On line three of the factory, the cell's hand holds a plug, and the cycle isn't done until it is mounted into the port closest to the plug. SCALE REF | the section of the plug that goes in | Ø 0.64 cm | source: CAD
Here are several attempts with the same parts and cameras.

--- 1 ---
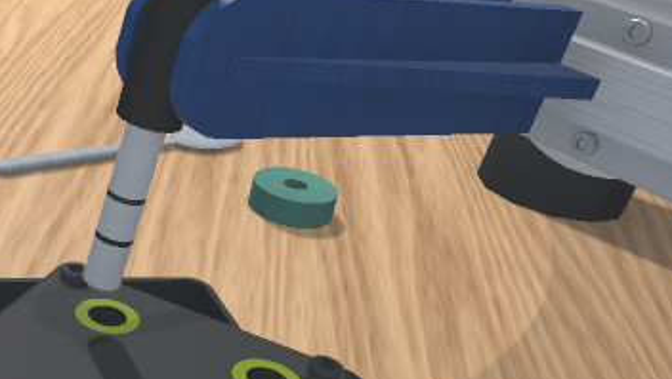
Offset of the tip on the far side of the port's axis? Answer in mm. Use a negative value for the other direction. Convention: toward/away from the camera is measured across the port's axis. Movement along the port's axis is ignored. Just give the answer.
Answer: -1.5
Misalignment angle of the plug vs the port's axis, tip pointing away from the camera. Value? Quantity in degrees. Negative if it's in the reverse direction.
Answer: -3

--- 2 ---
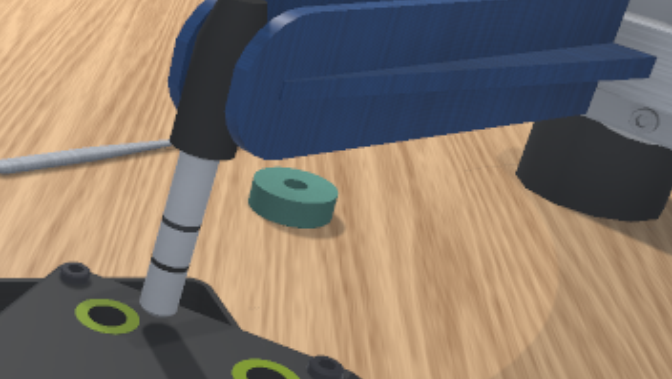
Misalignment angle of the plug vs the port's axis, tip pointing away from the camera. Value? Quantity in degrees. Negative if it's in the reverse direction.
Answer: -3

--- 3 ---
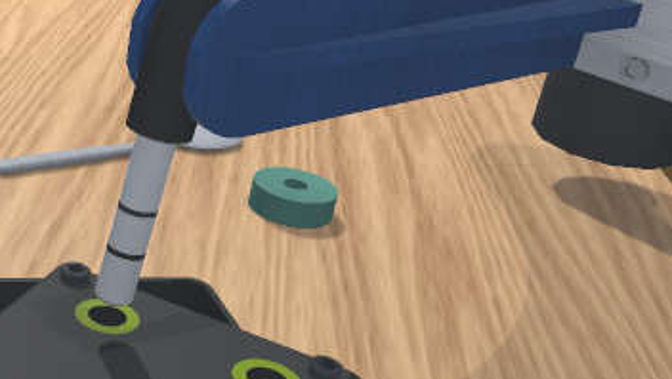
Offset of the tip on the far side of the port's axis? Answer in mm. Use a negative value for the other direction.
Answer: -3.7
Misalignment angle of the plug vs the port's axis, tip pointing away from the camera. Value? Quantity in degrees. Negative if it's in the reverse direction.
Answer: -5

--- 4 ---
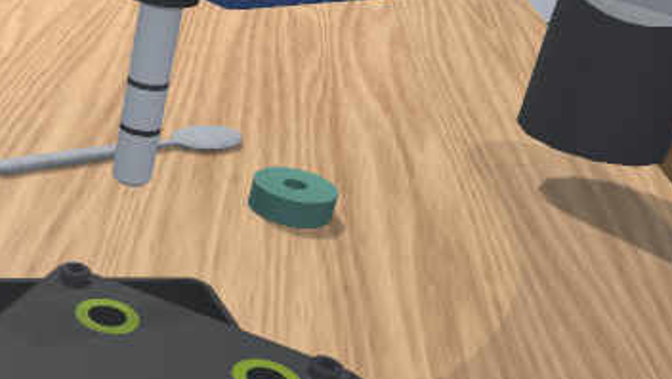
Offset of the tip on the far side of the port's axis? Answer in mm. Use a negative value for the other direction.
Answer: 0.0
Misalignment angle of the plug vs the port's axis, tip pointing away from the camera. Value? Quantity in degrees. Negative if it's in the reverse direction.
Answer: 0

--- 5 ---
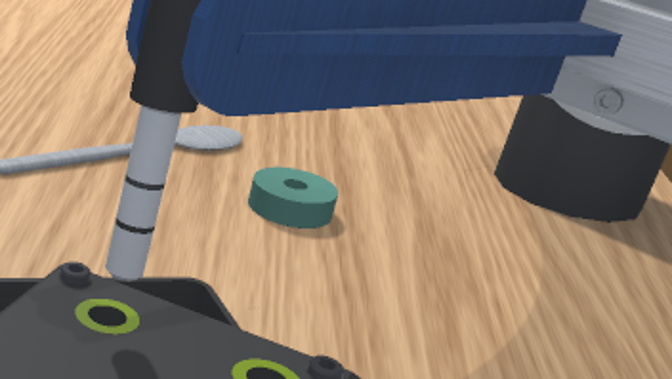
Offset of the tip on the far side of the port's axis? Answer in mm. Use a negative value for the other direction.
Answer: -1.4
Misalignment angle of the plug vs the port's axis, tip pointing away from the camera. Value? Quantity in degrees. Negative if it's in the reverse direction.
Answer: -5

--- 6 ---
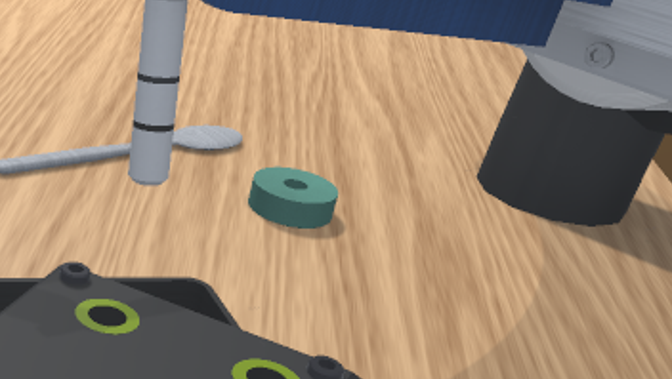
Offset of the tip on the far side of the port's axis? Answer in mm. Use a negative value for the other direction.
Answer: -0.6
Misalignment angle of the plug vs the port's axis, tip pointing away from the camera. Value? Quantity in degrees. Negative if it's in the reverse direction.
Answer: -7
